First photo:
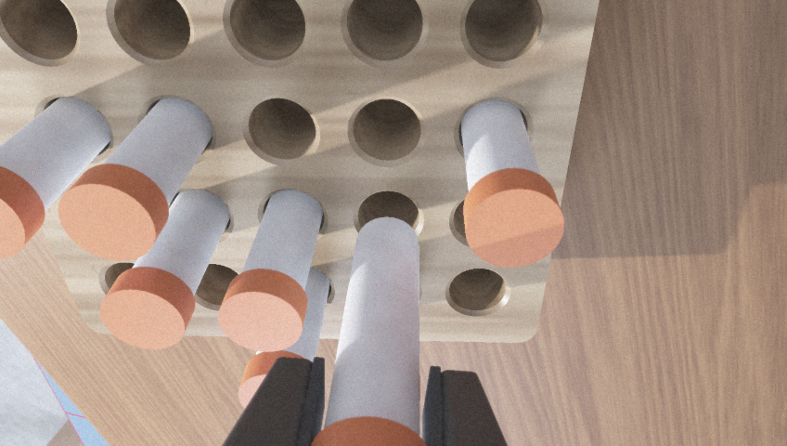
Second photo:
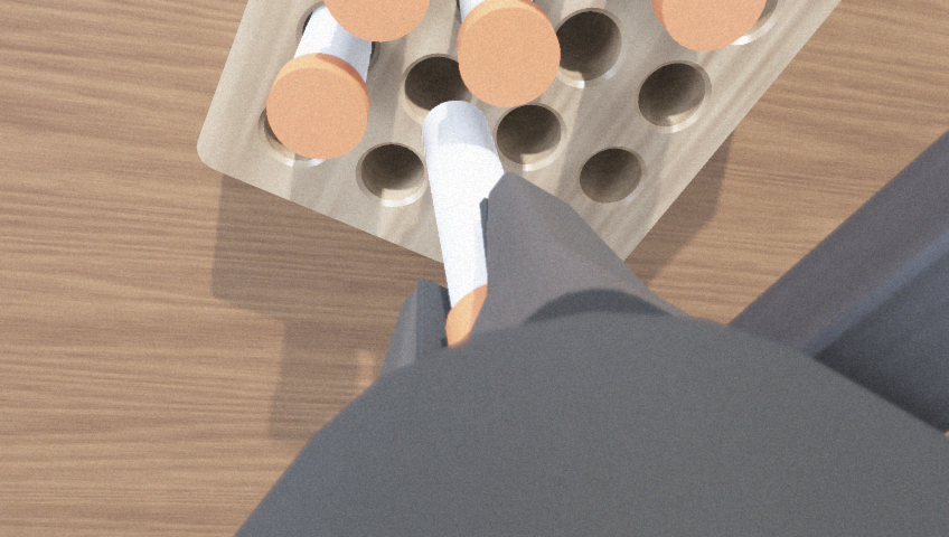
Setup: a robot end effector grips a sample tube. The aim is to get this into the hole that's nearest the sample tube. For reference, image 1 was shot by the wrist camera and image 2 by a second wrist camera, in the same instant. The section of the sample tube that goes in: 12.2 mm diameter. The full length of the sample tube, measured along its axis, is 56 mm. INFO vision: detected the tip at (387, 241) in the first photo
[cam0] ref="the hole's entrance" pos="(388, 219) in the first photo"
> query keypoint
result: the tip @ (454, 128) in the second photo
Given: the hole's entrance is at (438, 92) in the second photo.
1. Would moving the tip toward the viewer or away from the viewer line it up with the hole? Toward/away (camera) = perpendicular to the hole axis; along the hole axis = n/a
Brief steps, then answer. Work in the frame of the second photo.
The second photo: tip at (454, 128), hole at (438, 92)
The first photo: tip at (387, 241), hole at (388, 219)
Let g be the gap along the axis, d the offset away from the second photo's camera, and s the offset to the right in the second photo
s ≈ 2.5 mm
In the second photo it looks 6.5 mm out along the axis: 0.39 g + 0.92 d - 0.02 s = 6.5
In the first photo it looks 4.3 mm out along the axis: 0.58 g - 0.47 d - 0.66 s = 4.3
Solving: g = 11.9 mm, d = 2.1 mm
Final answer: toward

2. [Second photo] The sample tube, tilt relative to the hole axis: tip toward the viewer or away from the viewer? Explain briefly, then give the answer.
If it were straight, the sample tube would be seen about 26° from end-on
It's seen about 30° from end-on
Its rear end leans 30 - 26 = 4° away from the viewer, so its tip points toward the viewer
Final answer: toward

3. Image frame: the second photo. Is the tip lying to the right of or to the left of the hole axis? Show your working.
Tip at (454, 128), hole at (438, 92)
Gap along the axis ≈ 12.0 mm
Pushed straight in, it lands at (452, 101)
Its miss has a component of 12.9 px to the right
Scale that way ≈ 5.12 px/mm
Offset = 12.9 / 5.12 = 2.5 mm
Final answer: right

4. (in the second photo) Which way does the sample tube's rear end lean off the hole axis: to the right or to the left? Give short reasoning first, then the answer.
Tip at (454, 128)
30 mm back along its center line: (478, 227)
If it were straight, that would be at (460, 218)
The difference has a component of 17.8 px to the right
At about 6.69 px/mm, that's 17.8 / 6.69 = 2.7 mm
Its rear end leans asin(2.7 / 30) = 5° that way, so its tip points to the left
Final answer: right
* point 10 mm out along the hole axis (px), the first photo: (386, 248)
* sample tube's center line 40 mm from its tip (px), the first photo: (375, 394)
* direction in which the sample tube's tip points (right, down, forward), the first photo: [0.03, -0.49, 0.87]
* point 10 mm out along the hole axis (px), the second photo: (439, 114)
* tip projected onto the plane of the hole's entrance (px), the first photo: (390, 207)

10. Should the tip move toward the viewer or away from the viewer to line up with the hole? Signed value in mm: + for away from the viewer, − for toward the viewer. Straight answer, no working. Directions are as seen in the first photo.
3.2

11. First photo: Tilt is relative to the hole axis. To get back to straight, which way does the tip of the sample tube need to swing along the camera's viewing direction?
Toward the camera

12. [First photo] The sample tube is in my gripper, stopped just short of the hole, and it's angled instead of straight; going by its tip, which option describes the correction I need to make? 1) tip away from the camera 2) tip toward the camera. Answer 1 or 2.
2
